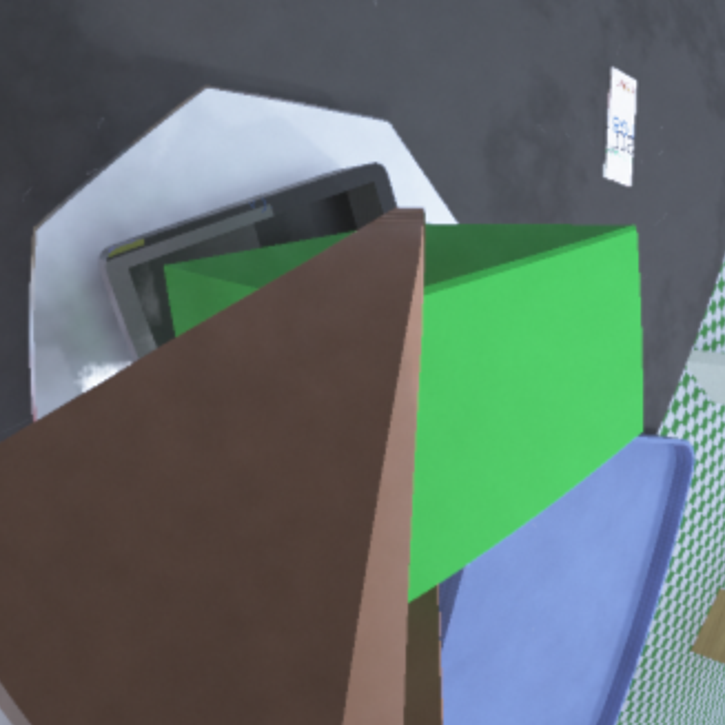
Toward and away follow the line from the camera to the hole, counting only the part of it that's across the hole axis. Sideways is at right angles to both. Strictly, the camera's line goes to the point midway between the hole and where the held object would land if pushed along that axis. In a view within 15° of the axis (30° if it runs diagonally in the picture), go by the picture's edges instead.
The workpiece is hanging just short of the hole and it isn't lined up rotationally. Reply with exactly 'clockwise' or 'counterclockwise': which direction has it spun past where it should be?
clockwise
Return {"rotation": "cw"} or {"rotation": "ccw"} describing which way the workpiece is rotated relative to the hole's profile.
{"rotation": "cw"}
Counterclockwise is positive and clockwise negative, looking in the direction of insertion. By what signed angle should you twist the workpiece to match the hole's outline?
+10°
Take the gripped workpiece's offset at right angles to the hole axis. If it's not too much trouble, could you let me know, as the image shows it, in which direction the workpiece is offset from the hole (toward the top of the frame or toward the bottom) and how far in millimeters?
Toward the bottom of the frame, 3.1 mm
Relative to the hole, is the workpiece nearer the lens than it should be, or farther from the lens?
Farther
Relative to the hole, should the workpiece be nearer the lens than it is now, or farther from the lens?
Nearer
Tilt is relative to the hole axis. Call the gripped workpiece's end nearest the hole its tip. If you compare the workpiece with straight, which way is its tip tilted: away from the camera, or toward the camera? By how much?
Toward the camera, 6 degrees
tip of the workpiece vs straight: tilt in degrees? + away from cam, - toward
-6°
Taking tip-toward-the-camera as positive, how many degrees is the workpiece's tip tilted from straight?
6 degrees
